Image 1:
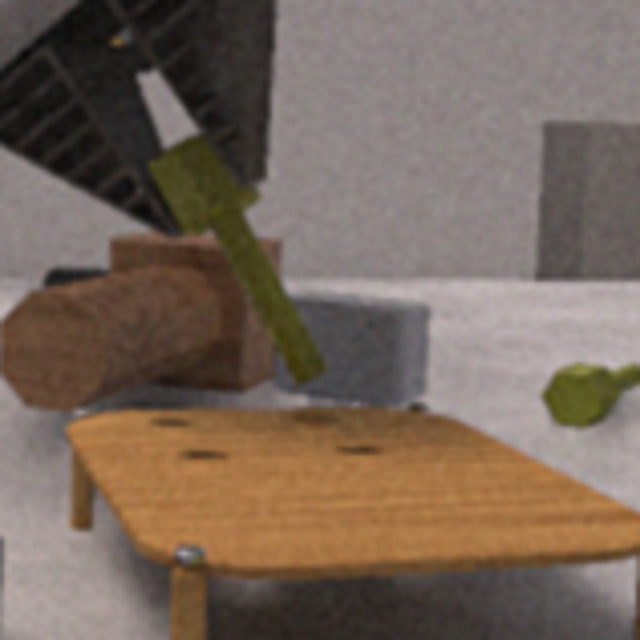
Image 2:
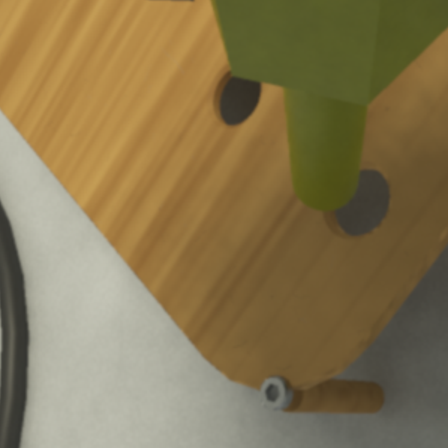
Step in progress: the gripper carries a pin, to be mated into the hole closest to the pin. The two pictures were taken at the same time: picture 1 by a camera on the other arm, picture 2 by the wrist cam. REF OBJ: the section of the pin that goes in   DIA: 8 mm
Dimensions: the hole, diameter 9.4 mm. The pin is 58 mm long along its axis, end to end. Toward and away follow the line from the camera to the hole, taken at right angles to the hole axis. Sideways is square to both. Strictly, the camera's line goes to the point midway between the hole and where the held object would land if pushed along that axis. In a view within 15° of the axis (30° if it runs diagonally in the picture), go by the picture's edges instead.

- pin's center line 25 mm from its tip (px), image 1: (258, 277)
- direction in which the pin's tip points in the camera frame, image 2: [0.01, 0.25, 0.97]
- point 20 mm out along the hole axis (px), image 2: (262, 160)
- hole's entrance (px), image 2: (356, 199)
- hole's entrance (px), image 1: (316, 419)
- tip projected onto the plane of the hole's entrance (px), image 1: (311, 418)

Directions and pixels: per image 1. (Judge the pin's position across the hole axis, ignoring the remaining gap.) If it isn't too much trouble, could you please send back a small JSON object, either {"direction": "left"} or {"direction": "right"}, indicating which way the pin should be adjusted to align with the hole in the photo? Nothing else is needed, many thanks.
{"direction": "right"}

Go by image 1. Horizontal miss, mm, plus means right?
-1 mm
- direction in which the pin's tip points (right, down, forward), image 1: [0.47, 0.86, -0.17]
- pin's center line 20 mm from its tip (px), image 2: (326, 109)
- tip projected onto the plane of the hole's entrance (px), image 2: (363, 195)
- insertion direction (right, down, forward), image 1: [-0.04, 1.00, 0.08]

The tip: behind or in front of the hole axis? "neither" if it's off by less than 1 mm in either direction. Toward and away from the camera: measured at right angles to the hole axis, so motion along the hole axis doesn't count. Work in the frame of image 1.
neither
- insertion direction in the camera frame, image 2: [0.56, 0.16, 0.81]

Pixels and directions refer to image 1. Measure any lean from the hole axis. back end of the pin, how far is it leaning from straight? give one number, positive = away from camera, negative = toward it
+15°

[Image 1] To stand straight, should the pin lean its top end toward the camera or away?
toward

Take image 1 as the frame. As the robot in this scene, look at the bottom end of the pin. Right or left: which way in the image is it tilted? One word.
right
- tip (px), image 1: (313, 378)
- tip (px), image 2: (325, 179)

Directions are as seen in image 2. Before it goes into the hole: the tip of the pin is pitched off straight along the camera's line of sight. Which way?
Away from the lens

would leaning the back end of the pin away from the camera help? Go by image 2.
yes

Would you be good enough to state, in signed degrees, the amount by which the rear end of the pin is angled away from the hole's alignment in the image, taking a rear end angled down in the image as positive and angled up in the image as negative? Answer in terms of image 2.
-18°

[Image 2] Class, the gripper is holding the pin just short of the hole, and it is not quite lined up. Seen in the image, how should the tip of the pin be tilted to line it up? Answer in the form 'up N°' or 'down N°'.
up 18°
